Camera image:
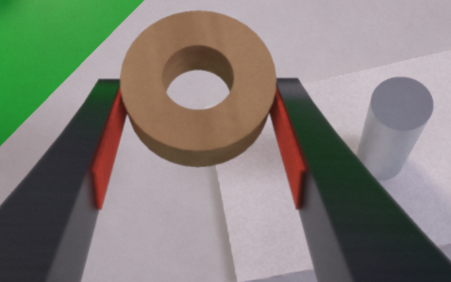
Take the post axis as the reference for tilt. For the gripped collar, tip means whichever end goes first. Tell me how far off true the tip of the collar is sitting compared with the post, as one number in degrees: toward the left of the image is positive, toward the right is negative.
11°

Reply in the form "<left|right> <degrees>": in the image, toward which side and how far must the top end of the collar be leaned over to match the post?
left 11

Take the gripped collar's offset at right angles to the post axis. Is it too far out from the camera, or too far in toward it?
Too far in toward the camera, 2.8 mm.

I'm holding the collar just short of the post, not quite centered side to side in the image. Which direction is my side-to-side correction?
Rightward.
